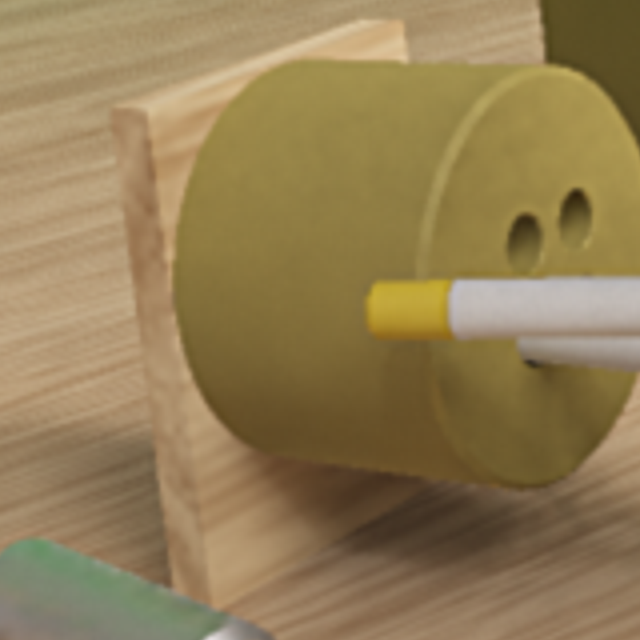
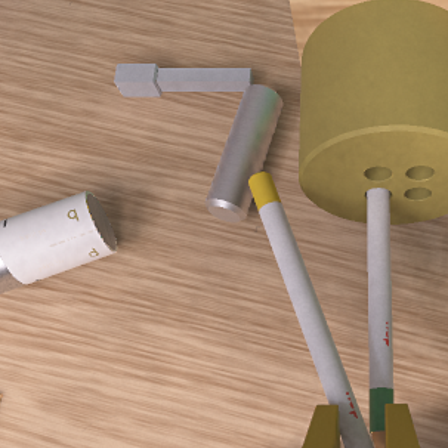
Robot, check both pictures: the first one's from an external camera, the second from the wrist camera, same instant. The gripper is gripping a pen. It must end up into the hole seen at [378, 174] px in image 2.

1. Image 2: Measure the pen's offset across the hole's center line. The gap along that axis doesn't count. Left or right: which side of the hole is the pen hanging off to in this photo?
left
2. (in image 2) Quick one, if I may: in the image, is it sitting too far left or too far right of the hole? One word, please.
left
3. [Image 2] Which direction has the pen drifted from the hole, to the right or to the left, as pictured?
It has drifted to the left.
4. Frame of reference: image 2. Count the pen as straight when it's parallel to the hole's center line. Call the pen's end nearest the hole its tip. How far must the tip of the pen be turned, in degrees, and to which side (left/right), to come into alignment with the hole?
20 degrees, right
